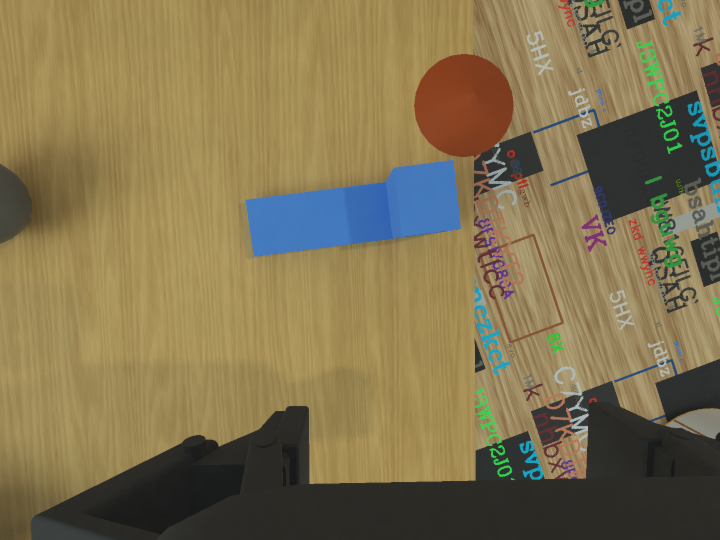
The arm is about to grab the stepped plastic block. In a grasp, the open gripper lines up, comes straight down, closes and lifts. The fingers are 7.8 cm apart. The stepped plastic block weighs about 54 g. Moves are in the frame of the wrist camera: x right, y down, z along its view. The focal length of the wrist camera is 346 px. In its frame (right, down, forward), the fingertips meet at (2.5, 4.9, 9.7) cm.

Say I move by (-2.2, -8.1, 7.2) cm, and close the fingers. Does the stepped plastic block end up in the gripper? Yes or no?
No

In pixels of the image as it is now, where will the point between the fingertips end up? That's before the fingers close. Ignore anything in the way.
(366, 203)

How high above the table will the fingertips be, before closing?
3.1 cm

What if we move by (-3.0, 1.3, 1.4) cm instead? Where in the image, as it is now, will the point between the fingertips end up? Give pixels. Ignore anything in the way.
(344, 463)
